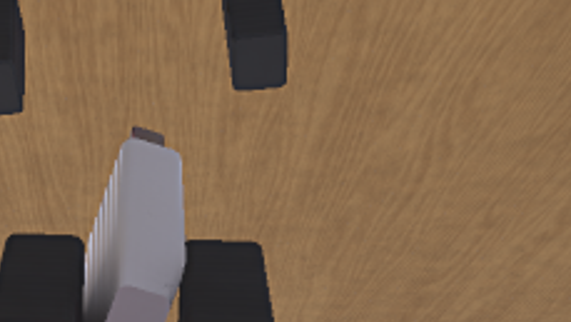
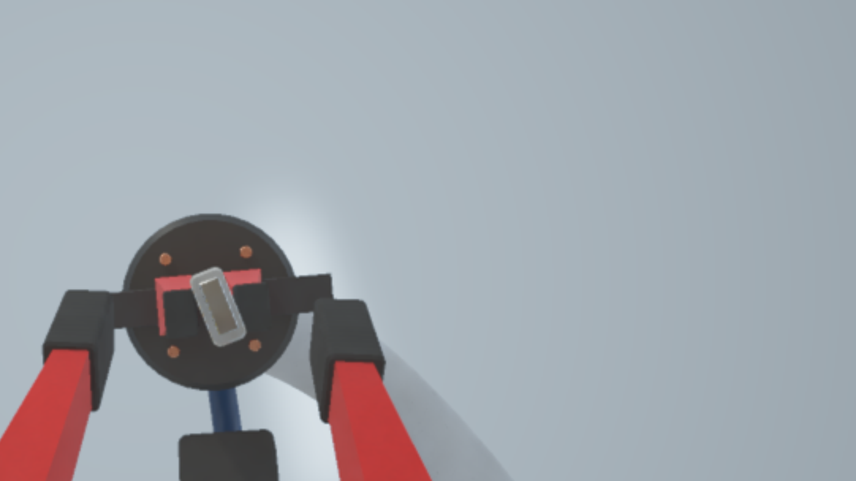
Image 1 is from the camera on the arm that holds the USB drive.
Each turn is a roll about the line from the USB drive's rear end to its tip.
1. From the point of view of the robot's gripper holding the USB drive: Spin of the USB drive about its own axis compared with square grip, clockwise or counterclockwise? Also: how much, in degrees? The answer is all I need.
Clockwise, 17°

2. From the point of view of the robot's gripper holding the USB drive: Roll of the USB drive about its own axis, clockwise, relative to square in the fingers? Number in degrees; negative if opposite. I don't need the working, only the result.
17
